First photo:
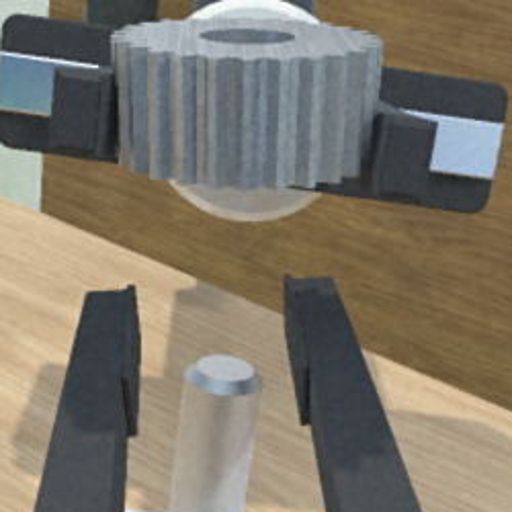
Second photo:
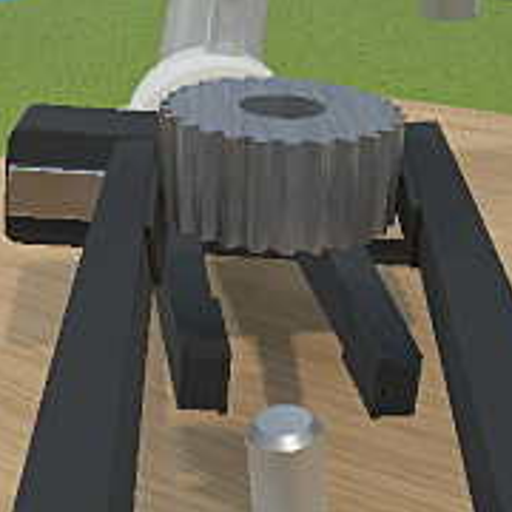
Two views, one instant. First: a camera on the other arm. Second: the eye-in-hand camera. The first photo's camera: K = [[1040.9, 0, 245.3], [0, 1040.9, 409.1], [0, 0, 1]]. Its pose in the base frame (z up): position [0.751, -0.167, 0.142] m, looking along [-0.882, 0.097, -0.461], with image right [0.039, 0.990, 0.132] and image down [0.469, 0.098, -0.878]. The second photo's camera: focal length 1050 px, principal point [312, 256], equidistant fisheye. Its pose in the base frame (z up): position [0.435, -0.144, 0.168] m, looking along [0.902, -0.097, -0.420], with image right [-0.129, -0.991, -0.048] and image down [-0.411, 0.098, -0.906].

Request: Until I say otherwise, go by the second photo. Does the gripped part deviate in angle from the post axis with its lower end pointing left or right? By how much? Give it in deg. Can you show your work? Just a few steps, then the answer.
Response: Lower end at [277, 206]
10 mm back along its center line: [280, 148]
If it were straight, that would be at [273, 149]
The difference has a component of 7.0 px right
At about 6.25 px/mm, that's 7.0 / 6.25 = 1.1 mm
Its tail end leans asin(1.1 / 10) = 6° that way, so its lower end points left
=> Left, 6°

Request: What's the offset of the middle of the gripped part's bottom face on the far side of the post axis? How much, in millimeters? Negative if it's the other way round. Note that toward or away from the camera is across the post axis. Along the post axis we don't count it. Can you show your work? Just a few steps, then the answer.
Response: The second photo: lower end at [277, 206], post at [283, 420]
The first photo: lower end at [244, 154], post at [225, 367]
Let g be the gap along the axis, d the offset away from the second photo's camera, and s the offset to the right in the second photo
s ≈ 1.6 mm
In the second photo it looks 34.6 mm out along the axis: 0.83 g + 0.55 d = 34.6
In the first photo it looks 32.5 mm out along the axis: 0.9 g - 0.43 d - 0.01 s = 32.5
Solving: g = 38.5 mm, d = 4.9 mm
=> 4.9

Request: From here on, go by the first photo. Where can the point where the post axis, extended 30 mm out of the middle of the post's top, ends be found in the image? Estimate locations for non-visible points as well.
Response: [248, 199]

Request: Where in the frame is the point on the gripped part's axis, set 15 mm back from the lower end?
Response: [246, 51]

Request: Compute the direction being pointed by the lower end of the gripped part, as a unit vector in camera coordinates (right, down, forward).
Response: [-0.02, 0.88, 0.47]

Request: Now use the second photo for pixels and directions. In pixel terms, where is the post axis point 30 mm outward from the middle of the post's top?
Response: [271, 266]

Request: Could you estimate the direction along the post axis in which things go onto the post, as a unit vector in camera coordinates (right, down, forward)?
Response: [0.05, 0.91, 0.42]

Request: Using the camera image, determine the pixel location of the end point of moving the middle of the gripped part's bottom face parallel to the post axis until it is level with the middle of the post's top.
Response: [291, 404]

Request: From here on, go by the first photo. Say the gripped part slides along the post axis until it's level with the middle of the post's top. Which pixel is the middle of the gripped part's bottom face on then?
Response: [214, 379]
